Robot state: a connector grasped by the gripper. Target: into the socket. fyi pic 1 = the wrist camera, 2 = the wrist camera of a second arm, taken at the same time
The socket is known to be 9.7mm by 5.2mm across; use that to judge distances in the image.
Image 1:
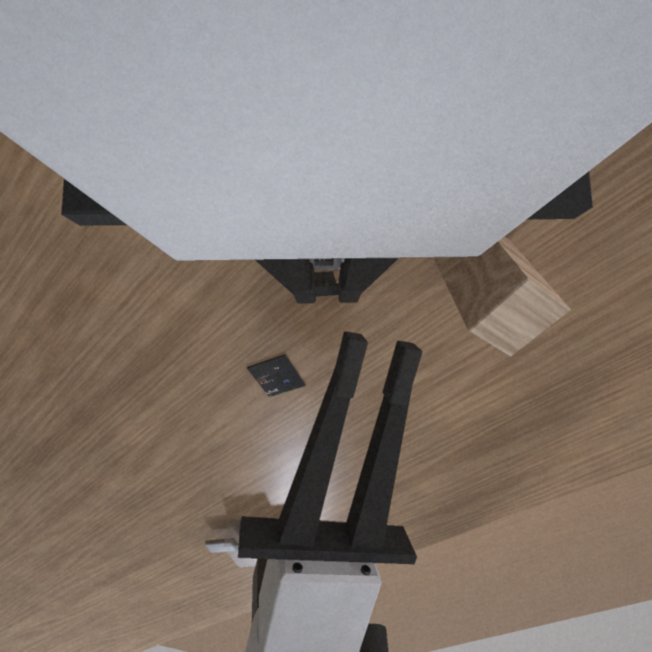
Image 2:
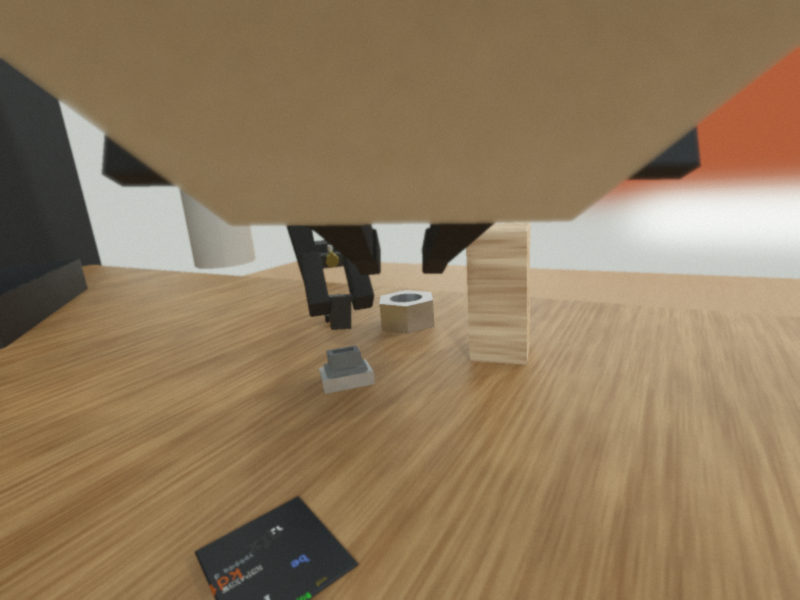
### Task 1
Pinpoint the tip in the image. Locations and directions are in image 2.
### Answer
(340, 328)
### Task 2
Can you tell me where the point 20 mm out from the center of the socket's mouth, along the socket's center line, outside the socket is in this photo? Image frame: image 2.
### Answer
(337, 307)
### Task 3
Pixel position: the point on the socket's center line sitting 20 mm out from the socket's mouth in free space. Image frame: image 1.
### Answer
(323, 278)
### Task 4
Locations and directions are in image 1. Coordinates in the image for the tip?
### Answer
(323, 275)
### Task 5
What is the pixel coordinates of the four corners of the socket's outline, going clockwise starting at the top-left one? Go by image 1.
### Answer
(314, 256), (333, 255), (333, 265), (314, 265)
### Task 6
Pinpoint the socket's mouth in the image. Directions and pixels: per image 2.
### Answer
(343, 350)
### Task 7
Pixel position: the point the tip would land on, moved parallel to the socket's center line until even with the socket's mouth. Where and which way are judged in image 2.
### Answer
(343, 352)
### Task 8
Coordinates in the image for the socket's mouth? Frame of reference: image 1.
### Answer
(323, 260)
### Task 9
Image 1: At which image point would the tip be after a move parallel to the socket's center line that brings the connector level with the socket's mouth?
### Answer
(323, 266)
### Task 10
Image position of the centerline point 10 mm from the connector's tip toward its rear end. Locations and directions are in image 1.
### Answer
(326, 285)
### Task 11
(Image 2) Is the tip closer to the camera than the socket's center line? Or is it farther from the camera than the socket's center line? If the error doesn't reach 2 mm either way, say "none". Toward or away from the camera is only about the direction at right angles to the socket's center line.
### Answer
closer
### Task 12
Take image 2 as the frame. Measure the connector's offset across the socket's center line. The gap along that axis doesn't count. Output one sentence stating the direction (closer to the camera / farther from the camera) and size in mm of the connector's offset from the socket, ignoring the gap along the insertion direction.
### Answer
The connector is 2.8 mm closer to the camera.
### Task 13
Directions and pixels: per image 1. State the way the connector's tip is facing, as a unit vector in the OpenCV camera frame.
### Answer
[-0.11, -0.57, 0.82]
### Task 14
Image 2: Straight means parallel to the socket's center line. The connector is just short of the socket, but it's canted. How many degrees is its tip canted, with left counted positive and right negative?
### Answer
+6°
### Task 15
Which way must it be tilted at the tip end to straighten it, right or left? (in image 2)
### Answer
right
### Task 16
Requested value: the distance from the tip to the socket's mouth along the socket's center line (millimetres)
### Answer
11.0 mm
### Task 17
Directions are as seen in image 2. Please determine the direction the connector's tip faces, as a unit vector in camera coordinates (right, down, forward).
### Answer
[-0.01, 0.98, 0.19]
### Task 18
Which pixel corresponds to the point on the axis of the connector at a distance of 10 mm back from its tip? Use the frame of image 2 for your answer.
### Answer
(340, 306)
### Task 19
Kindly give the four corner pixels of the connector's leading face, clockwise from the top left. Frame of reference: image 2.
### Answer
(330, 327), (350, 326), (351, 329), (331, 330)
